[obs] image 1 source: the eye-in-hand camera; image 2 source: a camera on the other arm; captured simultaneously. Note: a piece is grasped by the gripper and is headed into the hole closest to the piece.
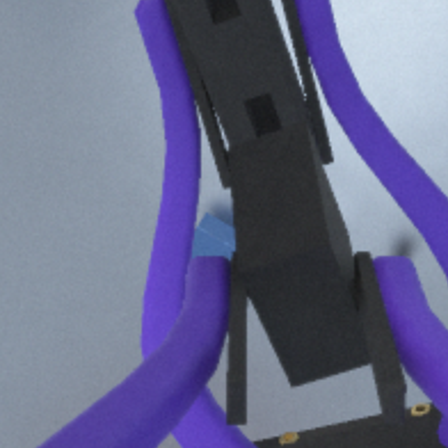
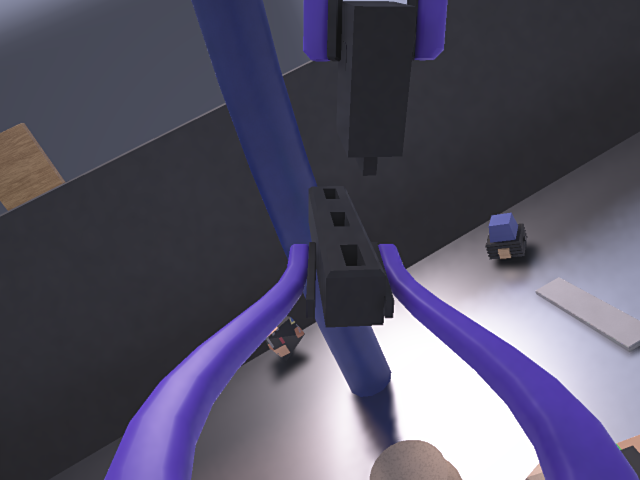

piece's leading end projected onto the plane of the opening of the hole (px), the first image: (280, 111)
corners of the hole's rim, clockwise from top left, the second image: (339, 244), (357, 244), (366, 265), (346, 266)
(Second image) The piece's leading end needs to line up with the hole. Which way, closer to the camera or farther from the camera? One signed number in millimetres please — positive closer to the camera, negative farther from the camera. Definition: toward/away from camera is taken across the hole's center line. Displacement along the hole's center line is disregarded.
3.5
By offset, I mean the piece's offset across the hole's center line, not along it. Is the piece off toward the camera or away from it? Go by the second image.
away
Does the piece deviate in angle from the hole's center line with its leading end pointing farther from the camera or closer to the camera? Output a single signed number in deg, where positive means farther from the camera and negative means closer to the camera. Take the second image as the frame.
6.9
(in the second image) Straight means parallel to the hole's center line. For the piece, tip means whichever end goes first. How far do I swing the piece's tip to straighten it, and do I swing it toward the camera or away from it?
6.9°, toward the camera
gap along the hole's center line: 23.8 mm
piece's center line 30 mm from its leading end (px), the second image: (372, 45)
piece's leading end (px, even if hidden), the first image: (286, 168)
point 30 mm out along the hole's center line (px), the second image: (355, 146)
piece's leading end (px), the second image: (365, 167)
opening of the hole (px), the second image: (352, 254)
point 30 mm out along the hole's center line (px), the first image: (274, 207)
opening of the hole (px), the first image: (268, 131)
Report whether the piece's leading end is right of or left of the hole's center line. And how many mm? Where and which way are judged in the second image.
right, 2.7 mm
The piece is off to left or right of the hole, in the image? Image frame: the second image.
Right
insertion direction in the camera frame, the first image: [-0.03, -0.52, 0.85]
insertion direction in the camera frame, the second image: [0.00, 0.93, 0.37]
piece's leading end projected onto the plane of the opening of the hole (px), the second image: (362, 250)
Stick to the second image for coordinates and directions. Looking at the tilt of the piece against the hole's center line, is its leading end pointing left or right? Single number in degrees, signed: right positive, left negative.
-1.3
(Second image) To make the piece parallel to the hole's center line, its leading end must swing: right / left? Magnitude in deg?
right, 1.3°
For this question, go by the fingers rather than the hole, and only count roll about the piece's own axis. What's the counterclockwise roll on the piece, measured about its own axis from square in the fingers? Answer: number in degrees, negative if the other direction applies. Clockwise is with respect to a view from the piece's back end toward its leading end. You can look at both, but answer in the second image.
19.9
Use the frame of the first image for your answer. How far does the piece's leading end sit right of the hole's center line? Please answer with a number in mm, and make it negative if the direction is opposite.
2.5
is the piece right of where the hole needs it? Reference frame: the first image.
yes
